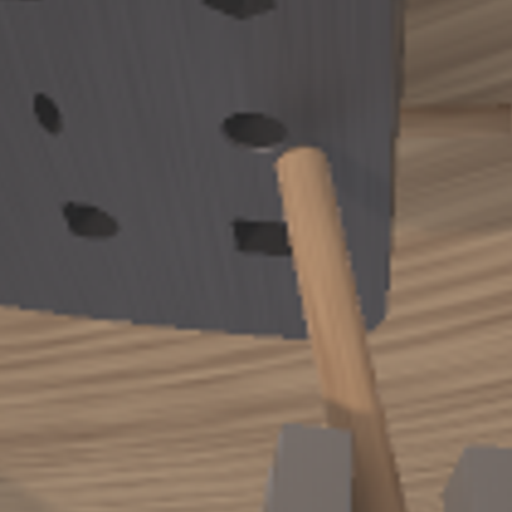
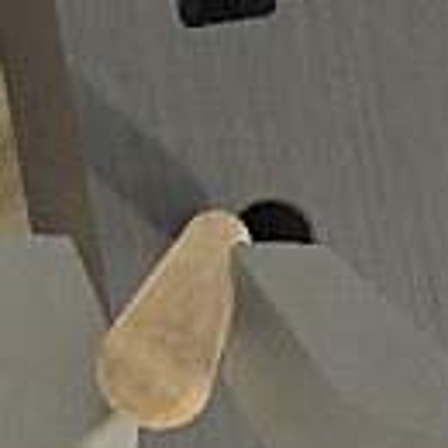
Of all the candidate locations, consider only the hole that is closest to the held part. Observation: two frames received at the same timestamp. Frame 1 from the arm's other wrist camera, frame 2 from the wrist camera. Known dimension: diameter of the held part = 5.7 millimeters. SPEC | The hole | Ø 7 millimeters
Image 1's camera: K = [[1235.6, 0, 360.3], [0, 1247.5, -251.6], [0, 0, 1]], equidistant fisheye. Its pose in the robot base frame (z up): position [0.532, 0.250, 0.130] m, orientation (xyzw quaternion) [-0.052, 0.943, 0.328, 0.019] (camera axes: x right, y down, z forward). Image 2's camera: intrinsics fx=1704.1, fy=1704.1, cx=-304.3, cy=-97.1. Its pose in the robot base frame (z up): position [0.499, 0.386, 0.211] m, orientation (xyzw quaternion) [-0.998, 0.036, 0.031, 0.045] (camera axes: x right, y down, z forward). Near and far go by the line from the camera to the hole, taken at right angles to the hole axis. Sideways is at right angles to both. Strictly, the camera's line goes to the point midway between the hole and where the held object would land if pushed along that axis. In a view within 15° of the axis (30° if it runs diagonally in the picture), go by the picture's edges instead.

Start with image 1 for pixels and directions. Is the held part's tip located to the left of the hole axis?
no

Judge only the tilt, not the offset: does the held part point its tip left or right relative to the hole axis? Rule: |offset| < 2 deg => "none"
left

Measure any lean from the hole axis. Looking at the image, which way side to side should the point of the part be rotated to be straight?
Right

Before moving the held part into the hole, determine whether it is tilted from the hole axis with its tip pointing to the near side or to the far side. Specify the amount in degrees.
near side, 1 deg

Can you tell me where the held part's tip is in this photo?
[299, 154]

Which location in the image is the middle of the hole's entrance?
[254, 133]

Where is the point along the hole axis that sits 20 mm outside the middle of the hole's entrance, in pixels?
[230, 291]

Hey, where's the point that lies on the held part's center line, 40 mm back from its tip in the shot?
[374, 499]

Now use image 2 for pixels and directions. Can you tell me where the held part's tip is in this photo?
[217, 241]

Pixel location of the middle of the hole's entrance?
[273, 240]

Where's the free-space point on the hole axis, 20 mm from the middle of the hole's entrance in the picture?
[342, 268]

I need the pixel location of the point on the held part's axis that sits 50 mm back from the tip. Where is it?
[179, 319]

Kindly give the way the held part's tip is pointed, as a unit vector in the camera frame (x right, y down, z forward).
[0.33, 0.09, 0.94]

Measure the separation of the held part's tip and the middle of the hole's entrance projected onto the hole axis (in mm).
1.9 mm

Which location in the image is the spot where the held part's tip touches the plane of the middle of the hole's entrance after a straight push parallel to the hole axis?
[212, 239]

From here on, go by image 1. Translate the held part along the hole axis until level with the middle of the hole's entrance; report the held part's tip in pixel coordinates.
[301, 140]

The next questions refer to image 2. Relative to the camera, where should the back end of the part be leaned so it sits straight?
Away from the camera

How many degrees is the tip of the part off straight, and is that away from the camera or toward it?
15°, away from the camera
